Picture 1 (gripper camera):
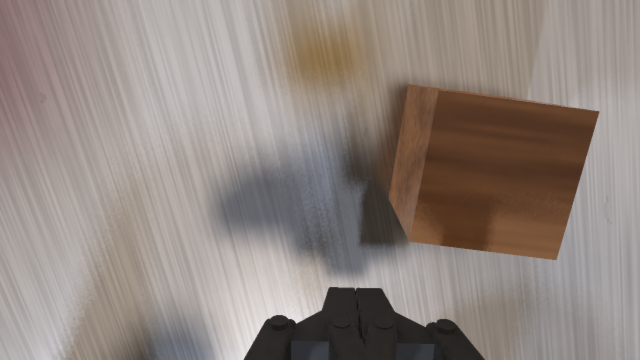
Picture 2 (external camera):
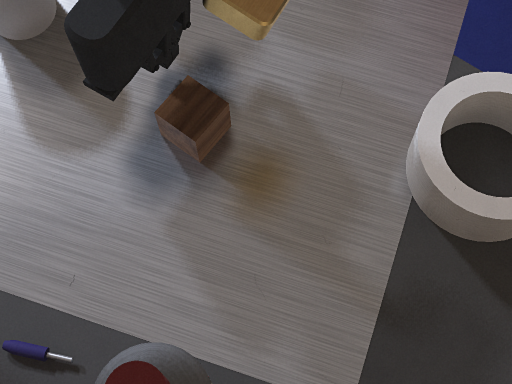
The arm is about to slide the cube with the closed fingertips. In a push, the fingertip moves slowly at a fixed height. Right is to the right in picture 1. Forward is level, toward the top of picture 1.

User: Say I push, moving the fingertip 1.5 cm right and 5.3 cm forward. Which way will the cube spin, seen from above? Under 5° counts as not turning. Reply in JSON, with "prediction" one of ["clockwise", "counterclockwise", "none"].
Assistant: {"prediction": "clockwise"}

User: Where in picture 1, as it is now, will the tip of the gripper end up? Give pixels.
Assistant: [415, 137]

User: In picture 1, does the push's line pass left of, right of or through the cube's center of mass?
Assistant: Left of it

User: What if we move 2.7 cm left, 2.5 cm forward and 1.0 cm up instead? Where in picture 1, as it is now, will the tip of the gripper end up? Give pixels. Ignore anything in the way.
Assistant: [257, 249]

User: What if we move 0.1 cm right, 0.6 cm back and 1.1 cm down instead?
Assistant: [355, 310]

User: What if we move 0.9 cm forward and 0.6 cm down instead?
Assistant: [353, 276]

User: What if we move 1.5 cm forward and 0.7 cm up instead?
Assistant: [357, 277]
